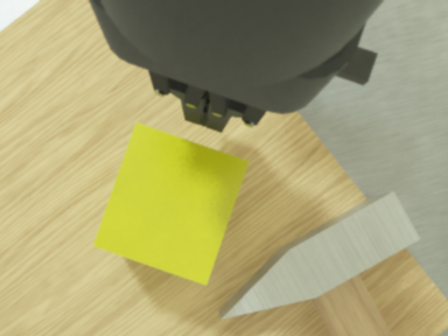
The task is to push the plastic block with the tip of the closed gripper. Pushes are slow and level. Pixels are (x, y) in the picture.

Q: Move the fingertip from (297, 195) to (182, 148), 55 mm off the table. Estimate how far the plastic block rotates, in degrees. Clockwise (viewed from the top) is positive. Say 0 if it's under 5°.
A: -45
